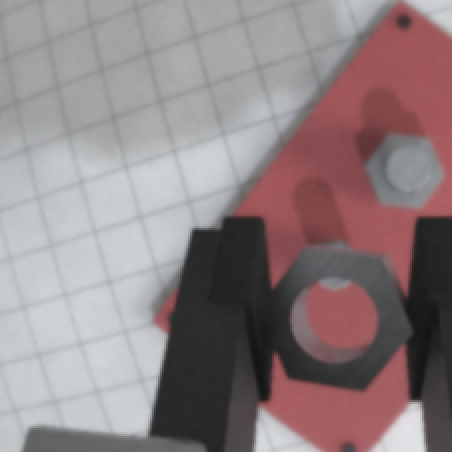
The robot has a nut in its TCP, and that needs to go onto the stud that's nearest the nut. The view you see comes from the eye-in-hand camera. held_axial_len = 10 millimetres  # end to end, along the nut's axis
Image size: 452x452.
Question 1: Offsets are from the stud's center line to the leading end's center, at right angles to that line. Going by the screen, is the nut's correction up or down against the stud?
The correction is up on the screen.
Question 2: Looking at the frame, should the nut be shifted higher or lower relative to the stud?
Higher
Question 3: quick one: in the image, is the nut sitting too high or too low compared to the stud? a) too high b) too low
b
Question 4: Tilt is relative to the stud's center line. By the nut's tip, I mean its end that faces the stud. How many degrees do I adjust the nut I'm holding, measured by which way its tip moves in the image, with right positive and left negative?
-8.1°
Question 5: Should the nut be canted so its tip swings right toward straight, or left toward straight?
Left
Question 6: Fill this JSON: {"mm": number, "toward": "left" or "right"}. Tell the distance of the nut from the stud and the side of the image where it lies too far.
{"mm": 3.2, "toward": "right"}
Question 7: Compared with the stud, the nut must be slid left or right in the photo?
Left
